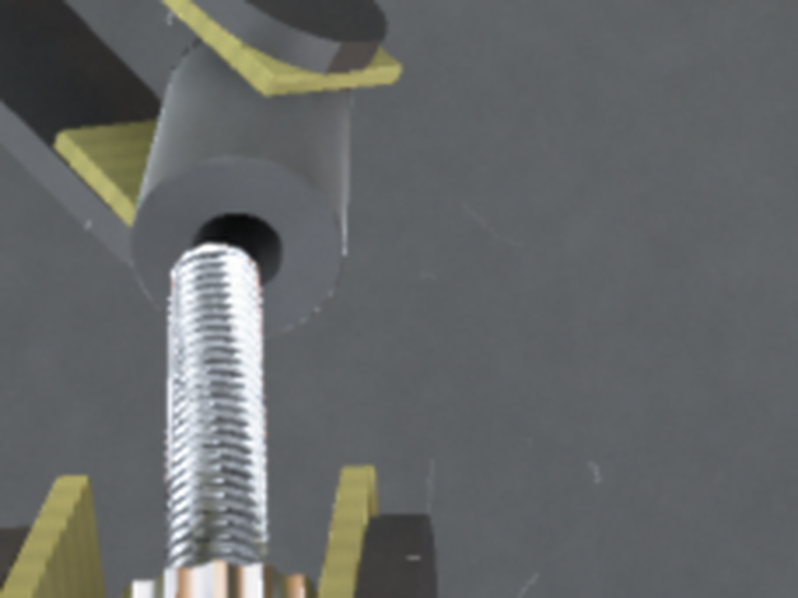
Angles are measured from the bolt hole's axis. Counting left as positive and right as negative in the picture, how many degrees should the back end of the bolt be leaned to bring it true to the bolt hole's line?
6°
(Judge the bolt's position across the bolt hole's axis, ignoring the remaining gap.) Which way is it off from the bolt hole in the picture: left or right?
Left
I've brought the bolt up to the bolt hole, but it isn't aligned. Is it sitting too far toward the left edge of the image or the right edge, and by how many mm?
The left edge, 1.7 mm
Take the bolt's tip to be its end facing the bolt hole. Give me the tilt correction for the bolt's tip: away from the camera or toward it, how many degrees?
Away from the camera, 9°
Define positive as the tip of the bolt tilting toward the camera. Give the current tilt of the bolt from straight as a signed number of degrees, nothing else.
9
